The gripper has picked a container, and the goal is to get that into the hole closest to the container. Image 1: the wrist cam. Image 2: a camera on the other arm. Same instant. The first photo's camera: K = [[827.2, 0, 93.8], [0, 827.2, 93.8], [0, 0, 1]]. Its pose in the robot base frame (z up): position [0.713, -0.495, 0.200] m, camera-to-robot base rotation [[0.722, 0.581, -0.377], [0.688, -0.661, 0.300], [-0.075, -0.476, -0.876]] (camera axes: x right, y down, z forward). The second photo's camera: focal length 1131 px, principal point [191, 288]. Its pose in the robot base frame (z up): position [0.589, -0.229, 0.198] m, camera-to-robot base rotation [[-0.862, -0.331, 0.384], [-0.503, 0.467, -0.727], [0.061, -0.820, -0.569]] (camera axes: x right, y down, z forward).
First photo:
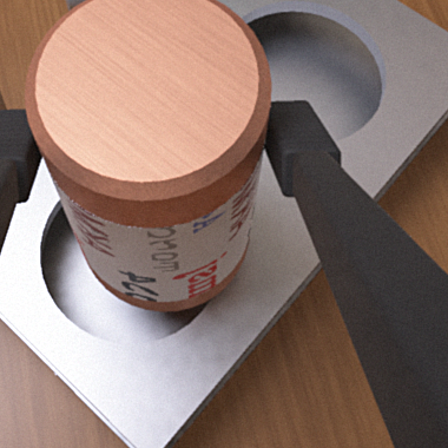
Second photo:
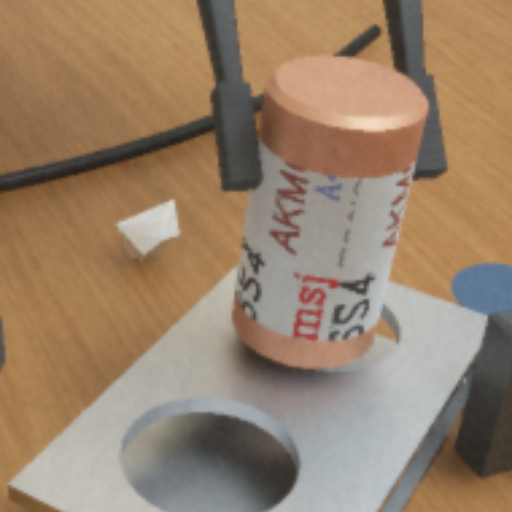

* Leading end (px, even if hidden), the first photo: [164, 229]
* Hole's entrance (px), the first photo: [130, 249]
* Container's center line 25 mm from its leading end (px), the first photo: [158, 187]
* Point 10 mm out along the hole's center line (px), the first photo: [128, 235]
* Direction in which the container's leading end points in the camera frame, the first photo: [0.11, 0.47, 0.87]
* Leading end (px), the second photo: [301, 329]
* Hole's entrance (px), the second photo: [323, 323]
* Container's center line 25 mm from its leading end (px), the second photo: [317, 247]
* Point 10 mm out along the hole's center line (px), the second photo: [328, 292]
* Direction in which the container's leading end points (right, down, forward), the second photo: [-0.10, 0.82, 0.56]
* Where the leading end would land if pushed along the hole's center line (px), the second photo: [301, 334]
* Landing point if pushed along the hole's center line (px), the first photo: [164, 231]
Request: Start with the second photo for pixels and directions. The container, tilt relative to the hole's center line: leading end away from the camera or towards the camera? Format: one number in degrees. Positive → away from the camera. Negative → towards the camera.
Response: -1
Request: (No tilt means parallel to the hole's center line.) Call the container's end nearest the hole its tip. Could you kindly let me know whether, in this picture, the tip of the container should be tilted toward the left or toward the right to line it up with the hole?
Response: The tip should be tilted toward the right.
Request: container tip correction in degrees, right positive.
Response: 2
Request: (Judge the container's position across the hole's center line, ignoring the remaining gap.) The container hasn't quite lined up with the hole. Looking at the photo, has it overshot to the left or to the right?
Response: It has overshot to the left.
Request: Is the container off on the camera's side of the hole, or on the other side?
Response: the camera's side
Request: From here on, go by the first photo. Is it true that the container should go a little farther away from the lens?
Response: No
